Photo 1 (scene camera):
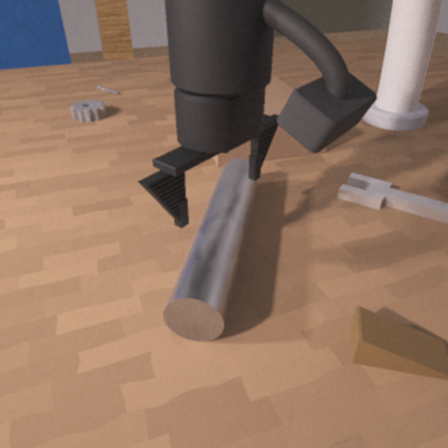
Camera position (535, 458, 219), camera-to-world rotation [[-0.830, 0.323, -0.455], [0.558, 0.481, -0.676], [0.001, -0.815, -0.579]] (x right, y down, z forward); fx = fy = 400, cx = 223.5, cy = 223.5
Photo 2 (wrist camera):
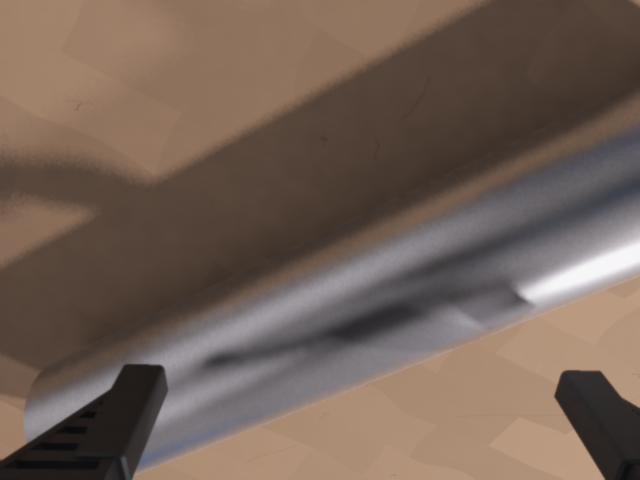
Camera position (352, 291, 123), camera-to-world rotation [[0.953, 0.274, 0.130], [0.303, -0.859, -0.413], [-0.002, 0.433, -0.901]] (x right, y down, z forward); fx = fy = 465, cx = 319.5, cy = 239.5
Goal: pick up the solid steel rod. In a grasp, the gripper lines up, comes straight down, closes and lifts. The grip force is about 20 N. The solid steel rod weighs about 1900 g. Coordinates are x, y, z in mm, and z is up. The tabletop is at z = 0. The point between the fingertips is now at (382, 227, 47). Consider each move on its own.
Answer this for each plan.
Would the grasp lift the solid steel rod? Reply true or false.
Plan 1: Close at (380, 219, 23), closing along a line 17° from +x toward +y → false
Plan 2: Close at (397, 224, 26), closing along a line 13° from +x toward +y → false
